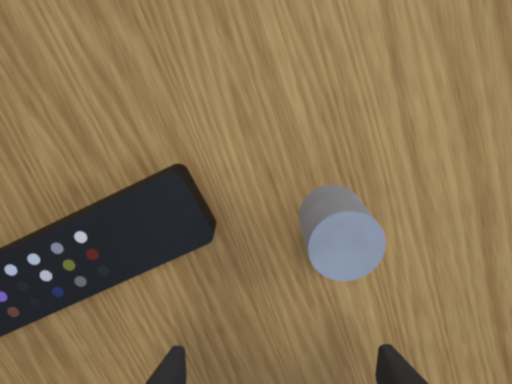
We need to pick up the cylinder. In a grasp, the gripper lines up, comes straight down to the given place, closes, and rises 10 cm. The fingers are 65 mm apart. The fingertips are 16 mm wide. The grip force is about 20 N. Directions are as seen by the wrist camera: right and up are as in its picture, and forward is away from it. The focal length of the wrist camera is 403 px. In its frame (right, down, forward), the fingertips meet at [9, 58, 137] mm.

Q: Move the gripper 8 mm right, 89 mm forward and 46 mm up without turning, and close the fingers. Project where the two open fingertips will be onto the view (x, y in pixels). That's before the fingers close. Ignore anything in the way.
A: [227, 214] and [343, 213]

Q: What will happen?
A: A finger hits the cylinder on the way in.
